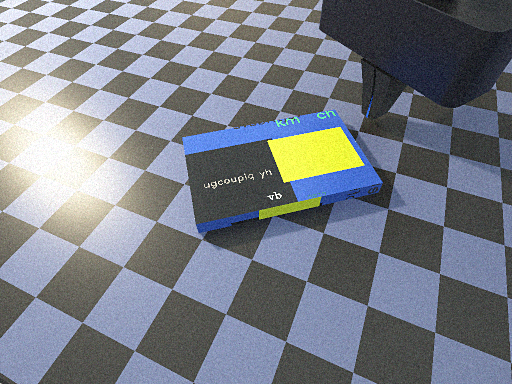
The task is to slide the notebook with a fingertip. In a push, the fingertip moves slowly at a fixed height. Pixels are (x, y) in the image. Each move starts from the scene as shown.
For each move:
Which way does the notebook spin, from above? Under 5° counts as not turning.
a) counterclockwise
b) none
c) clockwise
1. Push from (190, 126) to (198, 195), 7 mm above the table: a
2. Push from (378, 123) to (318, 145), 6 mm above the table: b
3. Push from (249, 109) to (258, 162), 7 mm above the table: a
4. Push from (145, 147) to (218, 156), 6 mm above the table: b
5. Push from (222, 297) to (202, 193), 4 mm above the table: c
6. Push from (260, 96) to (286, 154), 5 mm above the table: c
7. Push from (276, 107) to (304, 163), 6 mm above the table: c
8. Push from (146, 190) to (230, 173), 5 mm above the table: b
